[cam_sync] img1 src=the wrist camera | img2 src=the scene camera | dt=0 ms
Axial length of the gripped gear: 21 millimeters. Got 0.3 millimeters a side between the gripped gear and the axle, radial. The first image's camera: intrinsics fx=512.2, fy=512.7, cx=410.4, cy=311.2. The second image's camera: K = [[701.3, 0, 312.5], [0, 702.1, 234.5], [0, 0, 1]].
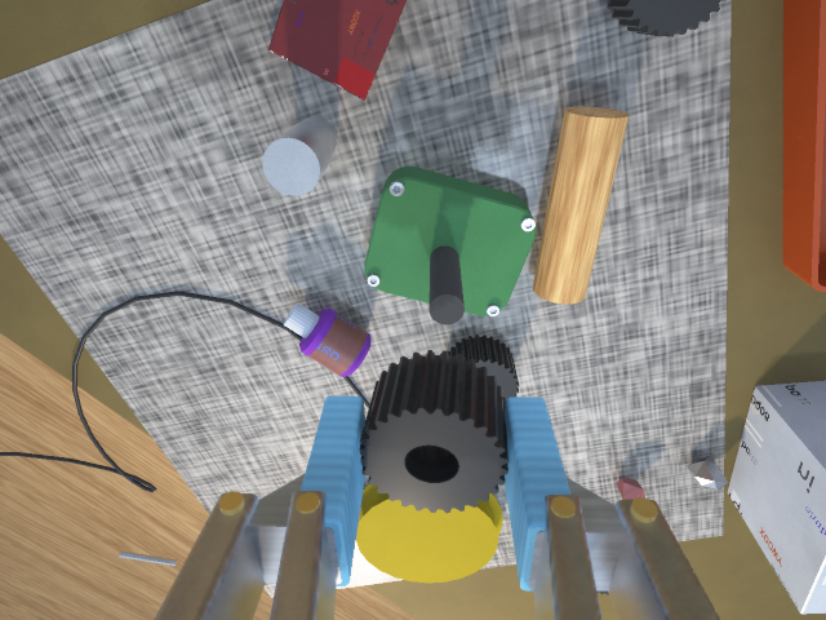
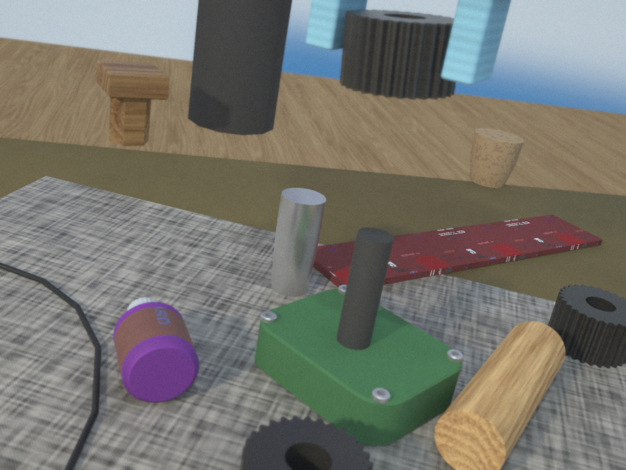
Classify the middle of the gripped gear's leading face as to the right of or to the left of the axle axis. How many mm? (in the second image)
3 mm left
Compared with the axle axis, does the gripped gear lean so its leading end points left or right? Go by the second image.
Right
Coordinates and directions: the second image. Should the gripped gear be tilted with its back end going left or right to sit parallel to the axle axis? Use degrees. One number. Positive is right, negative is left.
5
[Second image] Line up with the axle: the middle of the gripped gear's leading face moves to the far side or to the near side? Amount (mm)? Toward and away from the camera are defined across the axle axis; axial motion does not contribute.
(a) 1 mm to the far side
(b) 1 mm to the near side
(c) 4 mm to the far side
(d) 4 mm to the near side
b
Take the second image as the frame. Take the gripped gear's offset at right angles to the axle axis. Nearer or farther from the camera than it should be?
farther
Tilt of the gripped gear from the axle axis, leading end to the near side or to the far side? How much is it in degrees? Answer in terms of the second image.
0 degrees
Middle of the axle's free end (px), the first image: (446, 309)
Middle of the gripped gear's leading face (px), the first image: (438, 403)
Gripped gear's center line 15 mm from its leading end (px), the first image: (433, 444)
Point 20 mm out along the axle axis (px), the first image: (448, 341)
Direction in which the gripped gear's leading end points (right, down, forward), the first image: [0.12, -0.53, 0.84]
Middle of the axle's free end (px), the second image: (375, 235)
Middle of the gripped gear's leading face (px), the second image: (396, 87)
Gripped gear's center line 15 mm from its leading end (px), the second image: (402, 37)
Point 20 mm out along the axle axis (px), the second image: (387, 179)
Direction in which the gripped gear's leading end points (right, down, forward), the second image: [-0.07, 0.92, 0.39]
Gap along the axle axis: 50 mm
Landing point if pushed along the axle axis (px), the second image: (367, 231)
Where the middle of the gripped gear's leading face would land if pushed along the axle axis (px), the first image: (437, 309)
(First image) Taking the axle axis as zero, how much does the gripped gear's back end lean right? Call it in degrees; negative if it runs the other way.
-5
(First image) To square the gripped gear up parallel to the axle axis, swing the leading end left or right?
Left
